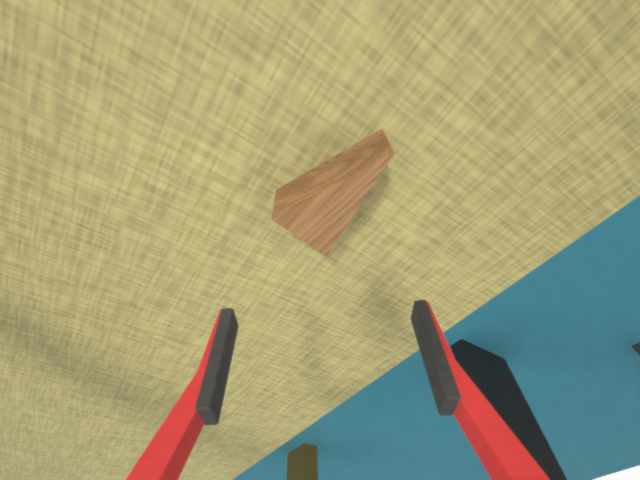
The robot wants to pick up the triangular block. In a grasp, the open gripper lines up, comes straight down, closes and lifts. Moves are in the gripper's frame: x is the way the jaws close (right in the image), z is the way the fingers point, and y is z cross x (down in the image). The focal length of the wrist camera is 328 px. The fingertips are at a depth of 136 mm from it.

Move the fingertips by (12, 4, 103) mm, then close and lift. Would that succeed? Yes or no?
No

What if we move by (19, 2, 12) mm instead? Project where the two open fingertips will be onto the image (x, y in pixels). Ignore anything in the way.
(285, 296) and (448, 289)

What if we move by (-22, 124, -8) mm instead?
(236, 454) and (352, 449)

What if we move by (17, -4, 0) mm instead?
(277, 308) and (456, 300)

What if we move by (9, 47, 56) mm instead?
(280, 292) and (395, 287)

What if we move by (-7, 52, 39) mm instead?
(253, 320) and (373, 315)

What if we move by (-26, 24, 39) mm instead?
(210, 290) and (342, 284)

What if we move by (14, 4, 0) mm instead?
(270, 322) and (442, 314)

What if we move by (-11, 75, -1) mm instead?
(241, 405) and (373, 400)
